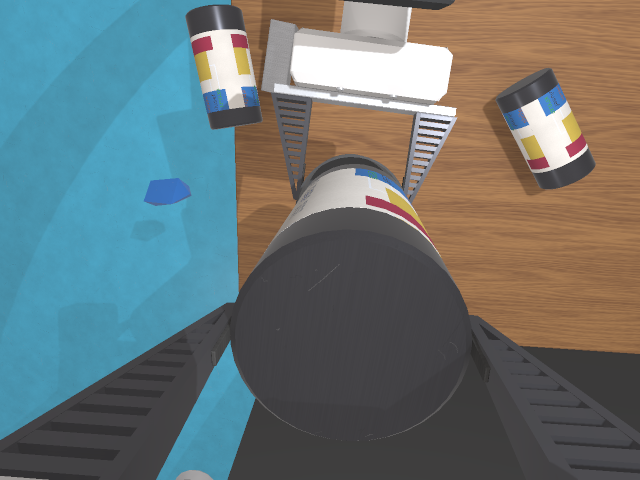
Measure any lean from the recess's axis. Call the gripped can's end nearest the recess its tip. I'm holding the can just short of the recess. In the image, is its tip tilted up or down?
Up
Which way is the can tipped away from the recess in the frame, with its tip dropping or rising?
rising
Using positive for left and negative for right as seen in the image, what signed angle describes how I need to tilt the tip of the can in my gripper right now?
2°
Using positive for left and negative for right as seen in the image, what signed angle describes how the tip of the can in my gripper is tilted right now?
-2°
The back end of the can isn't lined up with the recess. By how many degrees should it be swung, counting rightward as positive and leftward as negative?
+2°
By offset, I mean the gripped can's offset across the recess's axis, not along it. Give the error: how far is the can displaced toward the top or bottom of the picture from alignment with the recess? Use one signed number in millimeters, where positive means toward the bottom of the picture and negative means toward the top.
+2.2 mm
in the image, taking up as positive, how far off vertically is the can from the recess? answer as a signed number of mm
-2.2 mm
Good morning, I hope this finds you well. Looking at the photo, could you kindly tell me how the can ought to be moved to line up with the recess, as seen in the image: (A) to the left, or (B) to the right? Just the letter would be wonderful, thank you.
A
